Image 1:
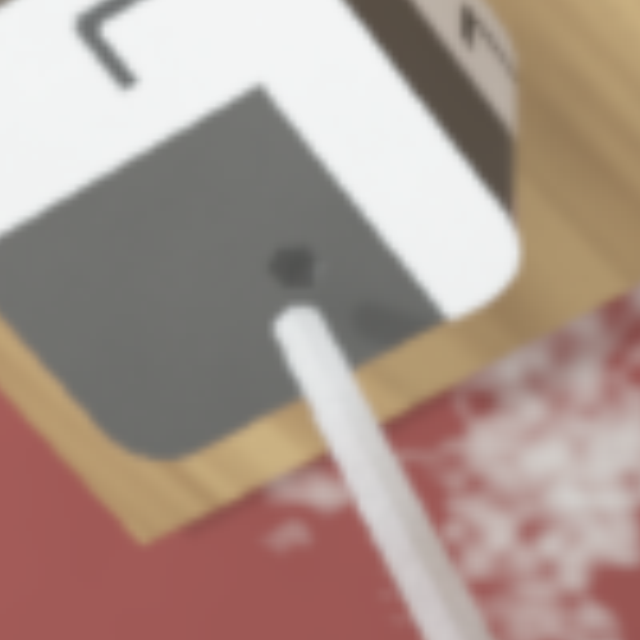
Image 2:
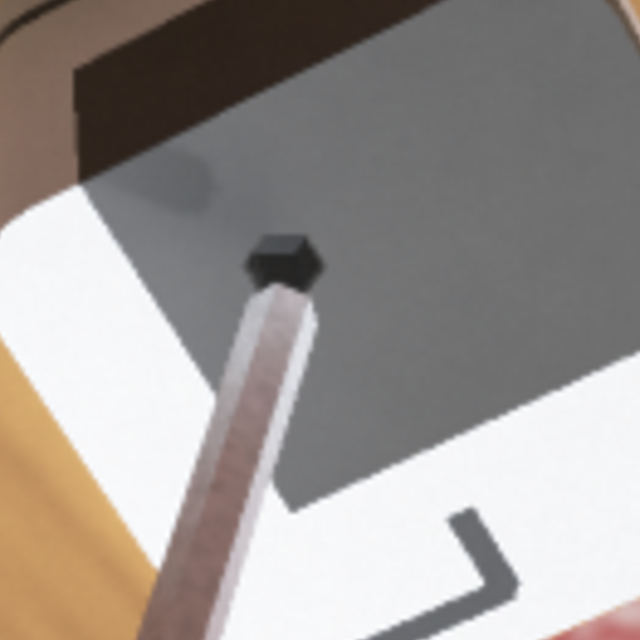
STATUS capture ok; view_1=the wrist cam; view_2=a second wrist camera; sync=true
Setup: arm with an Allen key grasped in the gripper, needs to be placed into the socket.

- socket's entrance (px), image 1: (296, 269)
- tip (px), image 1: (299, 327)
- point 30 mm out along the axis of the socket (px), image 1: (261, 538)
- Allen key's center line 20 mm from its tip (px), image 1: (362, 453)
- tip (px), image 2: (284, 308)
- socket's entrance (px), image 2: (283, 266)
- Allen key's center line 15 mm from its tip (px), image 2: (219, 512)
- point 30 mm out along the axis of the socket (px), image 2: (347, 615)
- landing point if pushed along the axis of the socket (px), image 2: (273, 250)
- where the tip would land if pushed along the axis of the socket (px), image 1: (305, 280)

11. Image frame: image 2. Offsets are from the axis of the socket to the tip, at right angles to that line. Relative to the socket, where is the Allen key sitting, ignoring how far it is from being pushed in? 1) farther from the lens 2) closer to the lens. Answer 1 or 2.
2

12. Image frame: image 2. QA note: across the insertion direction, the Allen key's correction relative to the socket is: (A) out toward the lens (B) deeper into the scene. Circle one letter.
B

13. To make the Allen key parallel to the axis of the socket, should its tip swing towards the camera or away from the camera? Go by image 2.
away

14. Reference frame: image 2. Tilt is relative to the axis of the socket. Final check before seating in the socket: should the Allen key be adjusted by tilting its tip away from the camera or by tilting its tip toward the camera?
It should be adjusted by tilting its tip 6.6° away from the camera.

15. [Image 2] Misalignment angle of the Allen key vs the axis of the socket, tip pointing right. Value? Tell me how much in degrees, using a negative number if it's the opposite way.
17.5

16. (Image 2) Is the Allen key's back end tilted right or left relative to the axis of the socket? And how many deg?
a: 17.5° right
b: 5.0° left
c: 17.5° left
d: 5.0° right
c

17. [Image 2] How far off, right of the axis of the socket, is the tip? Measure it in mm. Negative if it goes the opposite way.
-0.4

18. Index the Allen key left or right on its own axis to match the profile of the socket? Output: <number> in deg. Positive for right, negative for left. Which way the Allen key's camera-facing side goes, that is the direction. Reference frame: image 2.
-16.7

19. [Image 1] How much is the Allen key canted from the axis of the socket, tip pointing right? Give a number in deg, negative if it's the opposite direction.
-13.6

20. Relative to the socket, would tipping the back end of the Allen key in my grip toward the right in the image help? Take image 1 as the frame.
No
